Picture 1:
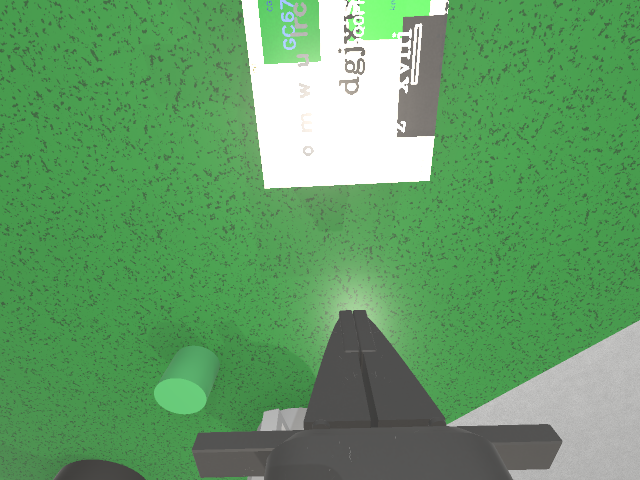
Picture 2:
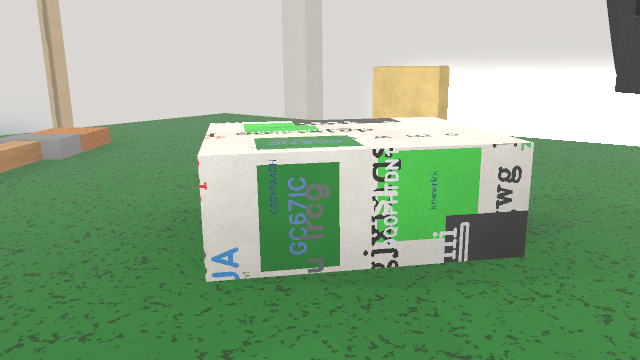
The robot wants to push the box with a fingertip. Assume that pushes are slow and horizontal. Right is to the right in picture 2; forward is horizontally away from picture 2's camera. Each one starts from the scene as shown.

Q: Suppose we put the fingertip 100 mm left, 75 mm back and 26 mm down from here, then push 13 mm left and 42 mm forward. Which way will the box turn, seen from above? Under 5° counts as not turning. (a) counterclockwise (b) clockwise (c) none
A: c

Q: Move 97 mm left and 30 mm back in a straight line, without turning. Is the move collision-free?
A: Yes

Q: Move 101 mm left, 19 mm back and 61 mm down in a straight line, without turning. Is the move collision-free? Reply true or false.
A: false

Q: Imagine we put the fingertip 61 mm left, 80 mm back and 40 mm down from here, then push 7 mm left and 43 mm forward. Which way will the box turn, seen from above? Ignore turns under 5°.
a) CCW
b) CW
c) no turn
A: a

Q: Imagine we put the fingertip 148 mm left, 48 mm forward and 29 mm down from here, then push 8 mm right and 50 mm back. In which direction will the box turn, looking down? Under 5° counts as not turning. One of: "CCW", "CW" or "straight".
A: CCW

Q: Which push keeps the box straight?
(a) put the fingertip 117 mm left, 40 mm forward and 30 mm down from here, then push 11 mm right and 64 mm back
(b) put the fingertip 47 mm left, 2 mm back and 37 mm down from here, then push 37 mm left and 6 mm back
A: (b)

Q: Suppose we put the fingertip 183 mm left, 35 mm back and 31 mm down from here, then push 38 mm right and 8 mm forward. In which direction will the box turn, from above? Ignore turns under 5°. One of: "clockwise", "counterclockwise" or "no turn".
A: no turn

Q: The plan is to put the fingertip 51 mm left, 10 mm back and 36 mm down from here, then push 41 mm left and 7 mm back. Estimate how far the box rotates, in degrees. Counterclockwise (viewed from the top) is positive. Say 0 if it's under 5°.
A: 0

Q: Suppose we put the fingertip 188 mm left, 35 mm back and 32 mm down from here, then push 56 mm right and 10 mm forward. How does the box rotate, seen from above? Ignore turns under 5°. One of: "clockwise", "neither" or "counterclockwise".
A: neither

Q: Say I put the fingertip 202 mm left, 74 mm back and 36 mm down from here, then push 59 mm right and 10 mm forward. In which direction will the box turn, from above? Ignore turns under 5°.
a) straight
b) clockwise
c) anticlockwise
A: c

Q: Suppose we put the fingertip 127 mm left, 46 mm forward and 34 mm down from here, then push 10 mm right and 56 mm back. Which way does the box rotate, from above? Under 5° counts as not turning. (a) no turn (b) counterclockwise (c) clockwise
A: a
